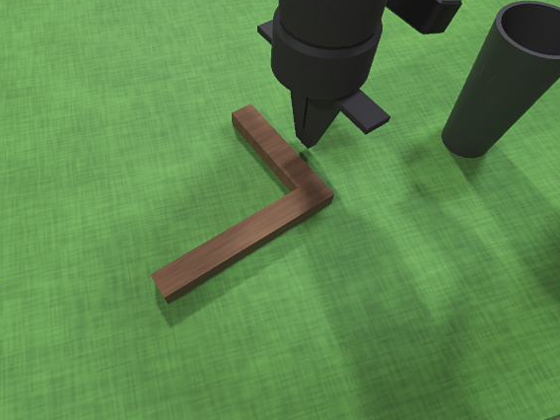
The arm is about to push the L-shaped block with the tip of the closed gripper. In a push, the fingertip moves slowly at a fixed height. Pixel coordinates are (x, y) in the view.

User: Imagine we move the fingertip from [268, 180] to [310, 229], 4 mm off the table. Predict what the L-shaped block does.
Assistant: It slides, and turns clockwise by about 20° (seen from above).
